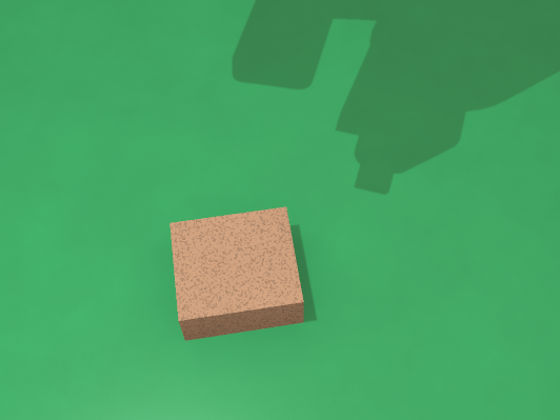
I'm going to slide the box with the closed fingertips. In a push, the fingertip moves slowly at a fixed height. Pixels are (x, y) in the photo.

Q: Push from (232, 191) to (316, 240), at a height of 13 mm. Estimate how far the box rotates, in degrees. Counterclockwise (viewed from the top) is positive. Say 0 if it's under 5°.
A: -27
